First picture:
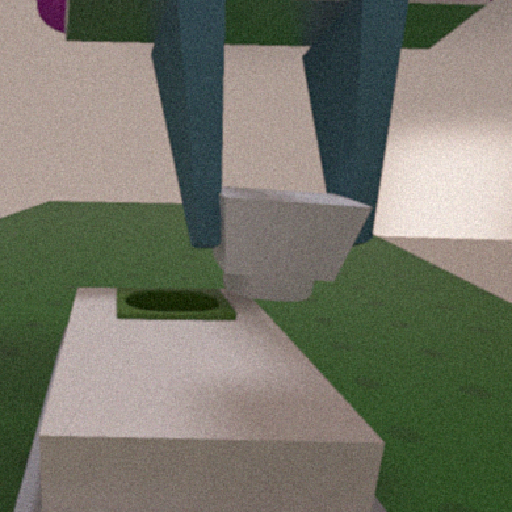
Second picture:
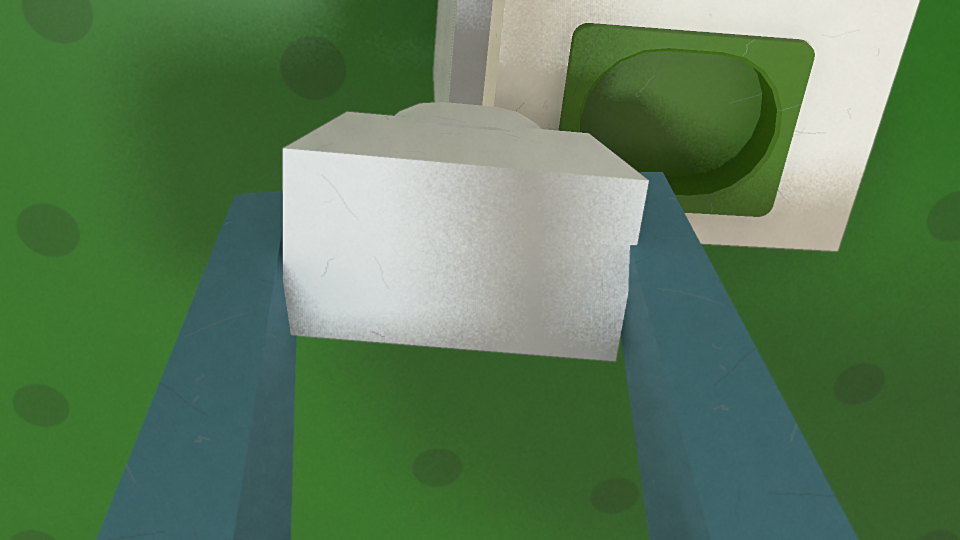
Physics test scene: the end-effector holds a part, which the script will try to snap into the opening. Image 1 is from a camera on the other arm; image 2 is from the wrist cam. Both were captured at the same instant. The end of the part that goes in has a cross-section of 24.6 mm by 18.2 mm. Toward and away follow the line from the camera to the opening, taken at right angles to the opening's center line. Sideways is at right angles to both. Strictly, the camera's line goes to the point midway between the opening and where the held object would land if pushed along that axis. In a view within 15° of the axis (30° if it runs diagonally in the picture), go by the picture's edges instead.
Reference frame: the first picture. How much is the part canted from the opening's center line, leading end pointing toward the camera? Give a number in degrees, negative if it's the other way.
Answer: -3
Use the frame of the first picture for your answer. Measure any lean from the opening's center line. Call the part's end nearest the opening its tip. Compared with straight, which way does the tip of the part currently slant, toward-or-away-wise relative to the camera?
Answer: Away from the camera
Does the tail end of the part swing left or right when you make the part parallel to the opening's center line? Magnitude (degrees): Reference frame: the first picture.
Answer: 5° left
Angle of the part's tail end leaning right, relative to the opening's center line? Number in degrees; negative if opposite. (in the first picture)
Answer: +5
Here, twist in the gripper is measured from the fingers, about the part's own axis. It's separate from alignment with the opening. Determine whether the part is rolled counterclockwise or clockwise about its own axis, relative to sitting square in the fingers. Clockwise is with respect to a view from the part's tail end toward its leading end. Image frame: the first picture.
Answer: Clockwise
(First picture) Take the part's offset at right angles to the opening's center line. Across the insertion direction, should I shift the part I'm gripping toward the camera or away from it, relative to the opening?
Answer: I should shift it toward the camera.
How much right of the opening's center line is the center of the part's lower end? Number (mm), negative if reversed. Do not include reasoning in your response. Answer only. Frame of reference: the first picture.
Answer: +25.3
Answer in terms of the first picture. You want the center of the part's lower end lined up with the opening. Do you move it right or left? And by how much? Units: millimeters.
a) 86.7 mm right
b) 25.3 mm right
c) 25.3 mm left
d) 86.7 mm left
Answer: c
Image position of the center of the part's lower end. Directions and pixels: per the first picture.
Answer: (265,289)
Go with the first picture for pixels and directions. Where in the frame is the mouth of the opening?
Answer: (171,300)
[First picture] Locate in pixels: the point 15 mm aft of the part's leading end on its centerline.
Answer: (275,238)
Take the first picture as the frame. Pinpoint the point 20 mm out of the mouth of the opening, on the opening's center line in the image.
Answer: (175,227)
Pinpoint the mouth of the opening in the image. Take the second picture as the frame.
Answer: (679,127)
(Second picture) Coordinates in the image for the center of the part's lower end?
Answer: (463,169)
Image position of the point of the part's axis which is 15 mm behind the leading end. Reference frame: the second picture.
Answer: (461,215)
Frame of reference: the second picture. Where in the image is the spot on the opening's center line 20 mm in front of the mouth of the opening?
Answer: (722,195)
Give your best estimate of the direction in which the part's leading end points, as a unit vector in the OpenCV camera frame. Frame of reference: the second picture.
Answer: [0.00, -0.45, 0.89]
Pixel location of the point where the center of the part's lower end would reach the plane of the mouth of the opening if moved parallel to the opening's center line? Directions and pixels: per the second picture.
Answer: (463,166)
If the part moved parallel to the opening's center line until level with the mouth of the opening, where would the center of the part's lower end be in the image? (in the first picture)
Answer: (265,293)
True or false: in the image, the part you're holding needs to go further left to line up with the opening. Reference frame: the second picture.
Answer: False
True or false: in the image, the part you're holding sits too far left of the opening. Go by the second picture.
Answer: True
